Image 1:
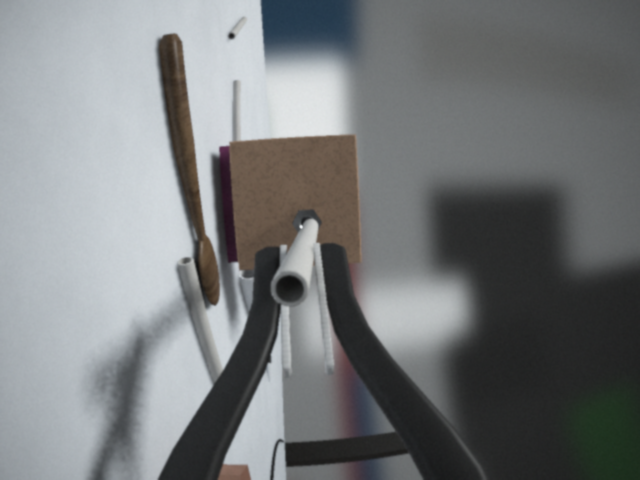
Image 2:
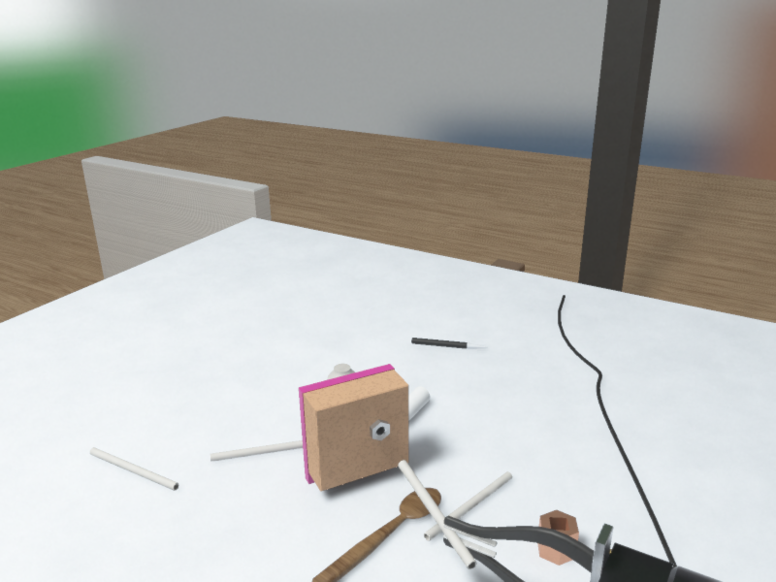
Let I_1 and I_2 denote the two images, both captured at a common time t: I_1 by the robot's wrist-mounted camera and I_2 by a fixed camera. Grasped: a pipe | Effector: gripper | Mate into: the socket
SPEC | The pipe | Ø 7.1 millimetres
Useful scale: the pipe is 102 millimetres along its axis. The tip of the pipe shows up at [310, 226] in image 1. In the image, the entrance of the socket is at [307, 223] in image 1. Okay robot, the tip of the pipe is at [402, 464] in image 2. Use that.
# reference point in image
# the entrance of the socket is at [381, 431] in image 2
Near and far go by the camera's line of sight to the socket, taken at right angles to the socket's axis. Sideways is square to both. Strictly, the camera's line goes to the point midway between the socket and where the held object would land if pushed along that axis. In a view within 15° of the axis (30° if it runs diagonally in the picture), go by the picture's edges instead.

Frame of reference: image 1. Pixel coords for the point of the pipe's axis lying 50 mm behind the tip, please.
[305, 243]
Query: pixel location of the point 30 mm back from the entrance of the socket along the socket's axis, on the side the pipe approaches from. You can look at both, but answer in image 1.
[309, 230]
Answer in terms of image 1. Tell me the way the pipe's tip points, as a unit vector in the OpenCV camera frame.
[0.02, -0.14, 0.99]
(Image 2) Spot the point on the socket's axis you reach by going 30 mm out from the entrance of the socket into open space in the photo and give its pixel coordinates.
[397, 452]
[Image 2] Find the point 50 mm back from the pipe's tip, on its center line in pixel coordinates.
[433, 509]
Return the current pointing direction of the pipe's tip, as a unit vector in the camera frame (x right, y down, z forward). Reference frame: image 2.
[-0.42, -0.44, 0.79]
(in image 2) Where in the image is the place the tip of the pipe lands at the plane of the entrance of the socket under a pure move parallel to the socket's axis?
[376, 432]
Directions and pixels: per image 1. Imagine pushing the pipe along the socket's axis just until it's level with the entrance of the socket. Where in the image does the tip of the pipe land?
[307, 216]
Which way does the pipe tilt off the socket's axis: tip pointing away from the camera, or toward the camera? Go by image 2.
toward
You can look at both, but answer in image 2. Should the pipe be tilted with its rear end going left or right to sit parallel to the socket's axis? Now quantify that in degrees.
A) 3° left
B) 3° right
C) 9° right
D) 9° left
B
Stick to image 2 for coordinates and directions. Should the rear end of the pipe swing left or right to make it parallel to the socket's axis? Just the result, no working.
right
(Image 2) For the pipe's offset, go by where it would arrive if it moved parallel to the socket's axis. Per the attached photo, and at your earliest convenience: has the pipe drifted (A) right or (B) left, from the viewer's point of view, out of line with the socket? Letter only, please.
B
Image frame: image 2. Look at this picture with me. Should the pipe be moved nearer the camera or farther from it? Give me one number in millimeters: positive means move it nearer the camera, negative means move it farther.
-2.4 mm
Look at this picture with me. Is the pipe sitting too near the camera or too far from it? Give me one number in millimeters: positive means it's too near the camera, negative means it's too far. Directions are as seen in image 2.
+2.4 mm
